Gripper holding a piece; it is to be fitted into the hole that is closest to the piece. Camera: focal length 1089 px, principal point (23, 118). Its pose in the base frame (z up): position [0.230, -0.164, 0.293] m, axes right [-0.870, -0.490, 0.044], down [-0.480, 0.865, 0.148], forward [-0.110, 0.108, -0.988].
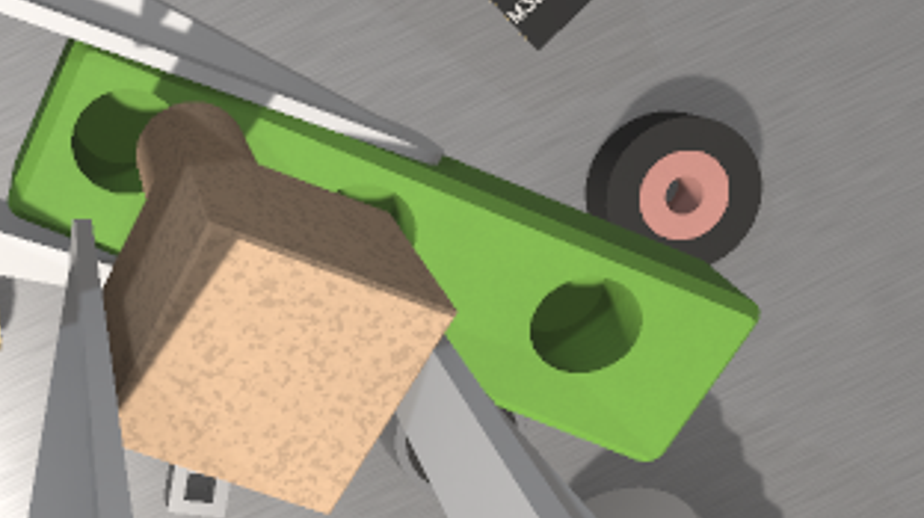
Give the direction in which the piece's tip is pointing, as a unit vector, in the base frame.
[0.08, -0.22, -0.97]

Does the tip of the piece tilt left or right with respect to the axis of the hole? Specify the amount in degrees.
left, 3°

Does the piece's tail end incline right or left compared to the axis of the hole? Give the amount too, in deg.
right, 3°

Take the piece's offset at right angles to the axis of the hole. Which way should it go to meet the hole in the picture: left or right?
Left

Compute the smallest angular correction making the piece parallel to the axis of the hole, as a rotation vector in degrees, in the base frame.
[1, 4, -1]

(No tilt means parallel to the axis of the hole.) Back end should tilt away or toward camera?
toward

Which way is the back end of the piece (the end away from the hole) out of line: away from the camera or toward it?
Away from the camera

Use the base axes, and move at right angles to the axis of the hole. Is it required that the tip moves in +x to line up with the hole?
yes

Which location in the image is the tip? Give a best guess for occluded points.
(190, 152)

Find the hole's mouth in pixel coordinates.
(127, 142)

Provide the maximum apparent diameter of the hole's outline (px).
112 px

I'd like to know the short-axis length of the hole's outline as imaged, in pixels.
105 px

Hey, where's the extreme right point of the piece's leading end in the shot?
(244, 142)

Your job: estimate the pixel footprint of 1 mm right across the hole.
6.7

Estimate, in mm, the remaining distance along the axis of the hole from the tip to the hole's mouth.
6.0 mm

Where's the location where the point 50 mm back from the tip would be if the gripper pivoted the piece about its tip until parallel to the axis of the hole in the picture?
(235, 324)

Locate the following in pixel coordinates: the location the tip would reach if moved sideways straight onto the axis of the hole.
(128, 156)

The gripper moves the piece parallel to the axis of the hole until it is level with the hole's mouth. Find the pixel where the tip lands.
(187, 138)
